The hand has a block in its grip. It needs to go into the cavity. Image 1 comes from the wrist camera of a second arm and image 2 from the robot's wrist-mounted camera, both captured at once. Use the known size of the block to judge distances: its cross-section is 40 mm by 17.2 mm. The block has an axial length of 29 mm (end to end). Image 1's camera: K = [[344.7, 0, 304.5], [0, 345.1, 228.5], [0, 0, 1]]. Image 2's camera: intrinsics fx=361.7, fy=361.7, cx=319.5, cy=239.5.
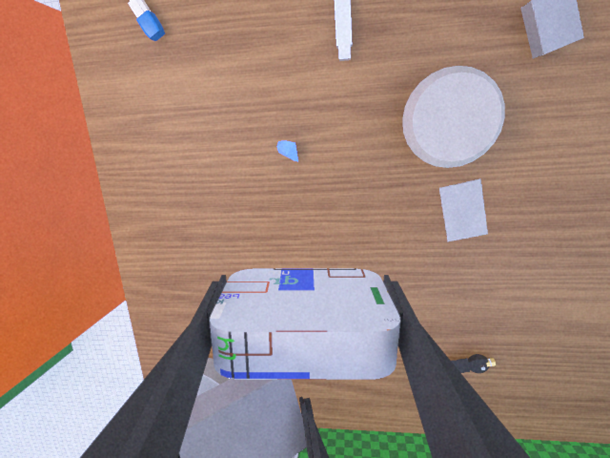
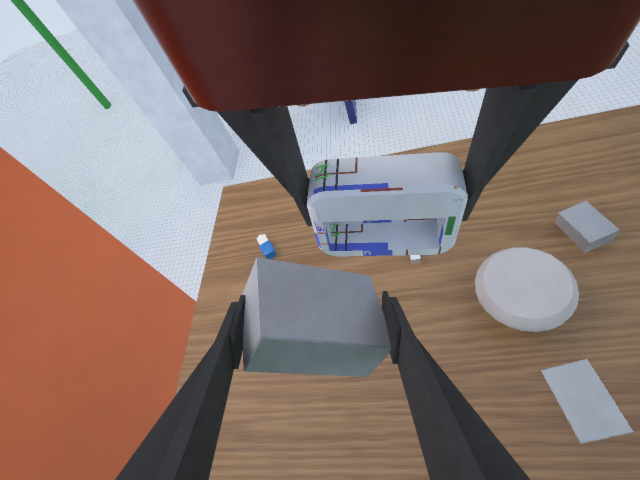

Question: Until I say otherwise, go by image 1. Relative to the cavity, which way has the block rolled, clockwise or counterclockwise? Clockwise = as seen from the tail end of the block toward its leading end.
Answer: Clockwise
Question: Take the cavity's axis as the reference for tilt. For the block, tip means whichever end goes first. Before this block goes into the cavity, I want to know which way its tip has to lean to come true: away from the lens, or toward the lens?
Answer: Toward the lens
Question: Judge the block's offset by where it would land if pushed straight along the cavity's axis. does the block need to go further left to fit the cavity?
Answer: no
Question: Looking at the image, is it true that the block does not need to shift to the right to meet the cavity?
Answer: No
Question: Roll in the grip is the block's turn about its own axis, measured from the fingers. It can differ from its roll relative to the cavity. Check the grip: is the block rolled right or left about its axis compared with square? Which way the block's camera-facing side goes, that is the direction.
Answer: Right
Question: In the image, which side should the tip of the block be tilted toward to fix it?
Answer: Right
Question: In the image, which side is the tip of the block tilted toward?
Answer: Left
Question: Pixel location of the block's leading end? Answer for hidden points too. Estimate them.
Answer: (228, 391)
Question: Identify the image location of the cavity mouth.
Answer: (303, 330)
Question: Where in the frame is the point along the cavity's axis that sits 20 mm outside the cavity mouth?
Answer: (303, 379)
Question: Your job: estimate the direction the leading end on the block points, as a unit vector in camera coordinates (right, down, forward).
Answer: [-0.26, -0.96, -0.09]
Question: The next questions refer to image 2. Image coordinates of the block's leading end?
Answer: (307, 283)
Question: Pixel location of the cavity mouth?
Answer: (383, 236)
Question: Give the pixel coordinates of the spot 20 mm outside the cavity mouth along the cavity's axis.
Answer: (384, 284)
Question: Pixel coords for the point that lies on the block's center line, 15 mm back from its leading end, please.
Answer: (313, 319)
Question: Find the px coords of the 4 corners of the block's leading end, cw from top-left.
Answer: (257, 257), (367, 275), (348, 304), (244, 291)
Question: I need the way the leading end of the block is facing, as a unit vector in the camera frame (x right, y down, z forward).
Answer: [-0.16, -0.67, 0.73]
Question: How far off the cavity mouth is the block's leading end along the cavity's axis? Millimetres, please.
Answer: 21.3 mm
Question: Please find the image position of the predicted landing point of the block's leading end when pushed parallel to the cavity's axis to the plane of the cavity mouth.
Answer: (312, 231)
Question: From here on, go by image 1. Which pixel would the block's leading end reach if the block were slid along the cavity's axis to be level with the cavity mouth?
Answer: (224, 337)
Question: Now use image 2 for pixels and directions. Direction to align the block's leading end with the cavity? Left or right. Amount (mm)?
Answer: 26.1 mm right
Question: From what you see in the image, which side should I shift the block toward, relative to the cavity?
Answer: The right
